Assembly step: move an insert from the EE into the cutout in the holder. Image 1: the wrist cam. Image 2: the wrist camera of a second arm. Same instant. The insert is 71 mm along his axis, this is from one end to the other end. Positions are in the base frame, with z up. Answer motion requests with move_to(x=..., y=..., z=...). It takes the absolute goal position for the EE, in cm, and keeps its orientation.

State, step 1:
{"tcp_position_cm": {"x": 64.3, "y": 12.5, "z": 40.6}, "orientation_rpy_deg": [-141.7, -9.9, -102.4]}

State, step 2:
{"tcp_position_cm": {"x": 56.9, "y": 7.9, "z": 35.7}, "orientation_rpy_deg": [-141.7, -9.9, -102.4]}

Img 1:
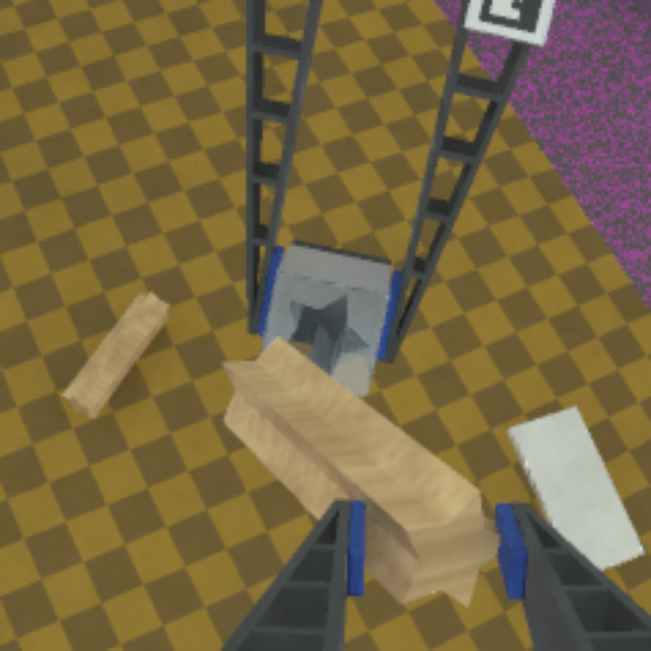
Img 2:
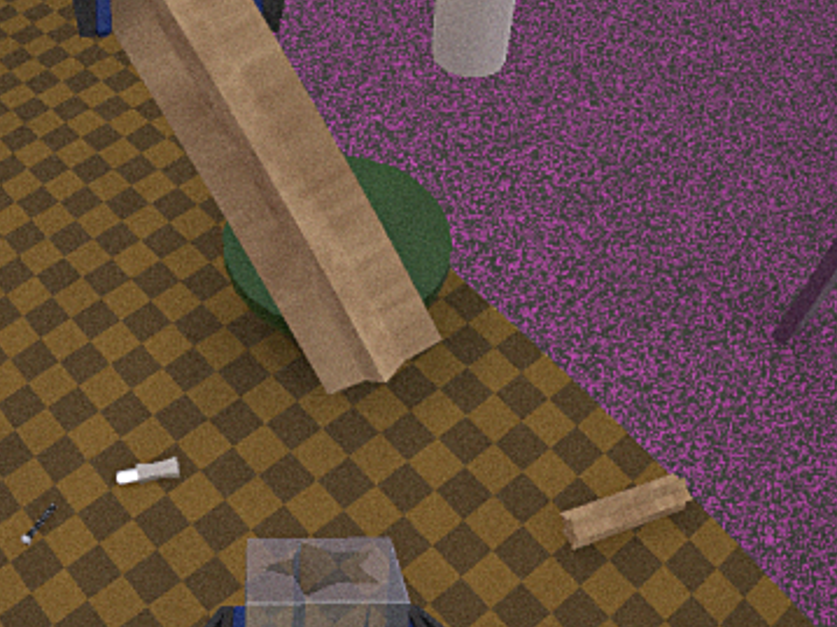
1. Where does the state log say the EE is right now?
{"x": 56.9, "y": 7.9, "z": 35.7}
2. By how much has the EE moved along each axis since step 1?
{"x": -7.4, "y": -4.6, "z": -4.9}
